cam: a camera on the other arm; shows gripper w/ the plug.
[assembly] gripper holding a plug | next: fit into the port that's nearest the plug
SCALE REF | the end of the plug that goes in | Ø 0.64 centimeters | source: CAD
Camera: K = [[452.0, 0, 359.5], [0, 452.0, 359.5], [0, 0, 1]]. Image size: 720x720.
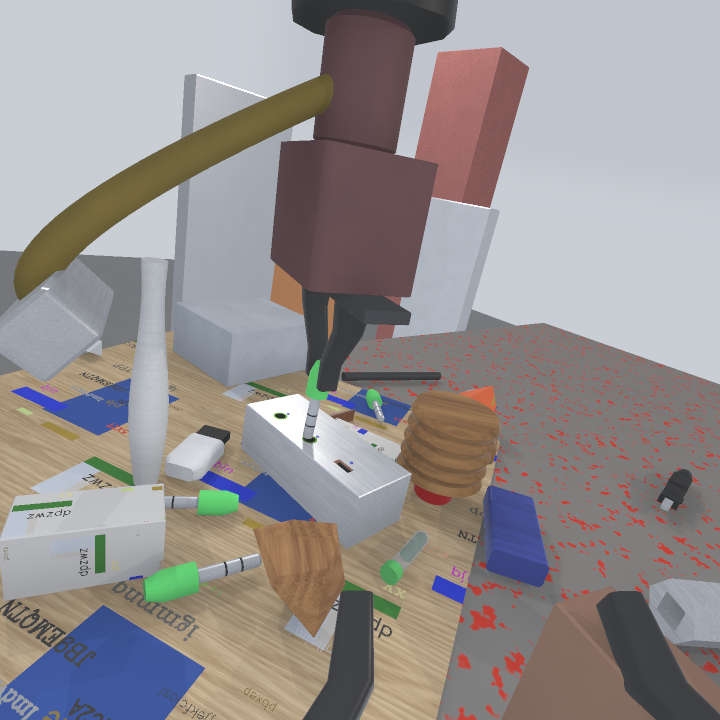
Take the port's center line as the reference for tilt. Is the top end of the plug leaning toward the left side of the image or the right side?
Right side
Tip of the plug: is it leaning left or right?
Left.
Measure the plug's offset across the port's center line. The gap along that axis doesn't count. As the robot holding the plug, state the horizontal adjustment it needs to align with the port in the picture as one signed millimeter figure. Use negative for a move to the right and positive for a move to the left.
-1.6 mm
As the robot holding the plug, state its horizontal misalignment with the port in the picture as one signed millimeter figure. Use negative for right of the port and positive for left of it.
+1.6 mm
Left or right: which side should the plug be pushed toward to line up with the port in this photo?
right
